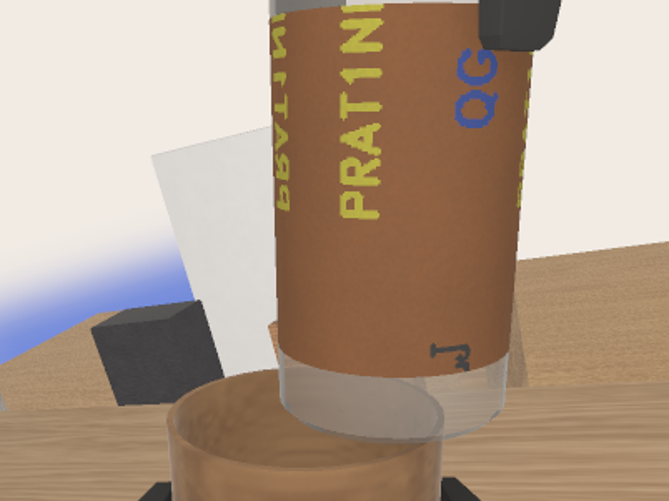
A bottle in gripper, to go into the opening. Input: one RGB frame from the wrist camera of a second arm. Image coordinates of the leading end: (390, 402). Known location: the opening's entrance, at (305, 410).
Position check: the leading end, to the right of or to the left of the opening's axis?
Right
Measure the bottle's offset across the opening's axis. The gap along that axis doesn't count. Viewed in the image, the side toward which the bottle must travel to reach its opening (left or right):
Left
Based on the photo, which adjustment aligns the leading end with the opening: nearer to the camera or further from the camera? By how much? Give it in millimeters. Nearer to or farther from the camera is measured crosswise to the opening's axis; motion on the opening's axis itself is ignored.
Nearer, 4.4 mm
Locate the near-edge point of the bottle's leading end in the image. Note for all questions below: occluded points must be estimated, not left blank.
(396, 443)
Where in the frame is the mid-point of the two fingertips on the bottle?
(400, 58)
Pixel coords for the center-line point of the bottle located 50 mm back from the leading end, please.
(397, 149)
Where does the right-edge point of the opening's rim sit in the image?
(436, 411)
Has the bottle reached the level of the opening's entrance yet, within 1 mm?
Yes
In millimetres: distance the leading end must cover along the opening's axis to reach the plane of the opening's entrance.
0.2 mm
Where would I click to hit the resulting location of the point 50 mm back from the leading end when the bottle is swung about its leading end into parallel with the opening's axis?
(397, 149)
